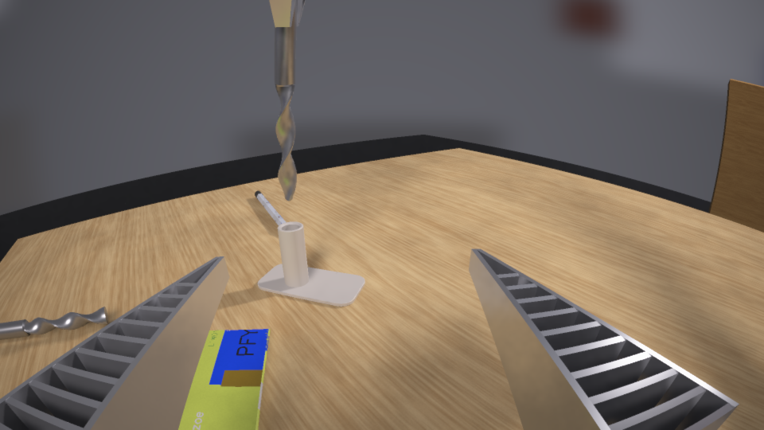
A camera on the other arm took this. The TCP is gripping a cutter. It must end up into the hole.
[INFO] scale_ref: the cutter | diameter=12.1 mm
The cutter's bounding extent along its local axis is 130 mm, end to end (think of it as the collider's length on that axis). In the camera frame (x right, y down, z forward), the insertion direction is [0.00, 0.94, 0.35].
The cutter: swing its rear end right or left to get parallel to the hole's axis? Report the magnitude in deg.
Left, 2°
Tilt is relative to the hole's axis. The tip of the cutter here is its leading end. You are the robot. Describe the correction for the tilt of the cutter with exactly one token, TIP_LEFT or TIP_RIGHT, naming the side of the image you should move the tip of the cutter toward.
TIP_RIGHT
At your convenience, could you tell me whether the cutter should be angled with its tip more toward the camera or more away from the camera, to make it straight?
Toward
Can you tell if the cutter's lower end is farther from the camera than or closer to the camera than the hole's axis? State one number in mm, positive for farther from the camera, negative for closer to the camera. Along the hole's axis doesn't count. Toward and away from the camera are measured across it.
2
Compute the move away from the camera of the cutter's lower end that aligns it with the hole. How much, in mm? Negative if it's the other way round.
-2
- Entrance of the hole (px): (290, 226)
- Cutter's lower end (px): (288, 196)
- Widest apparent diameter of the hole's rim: 18 px
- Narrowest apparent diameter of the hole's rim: 7 px
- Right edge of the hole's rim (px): (299, 225)
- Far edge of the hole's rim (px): (290, 222)
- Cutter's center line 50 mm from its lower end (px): (285, 121)
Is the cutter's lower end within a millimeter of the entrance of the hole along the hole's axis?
No
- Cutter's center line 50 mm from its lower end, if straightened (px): (282, 118)
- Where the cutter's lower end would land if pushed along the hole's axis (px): (291, 224)
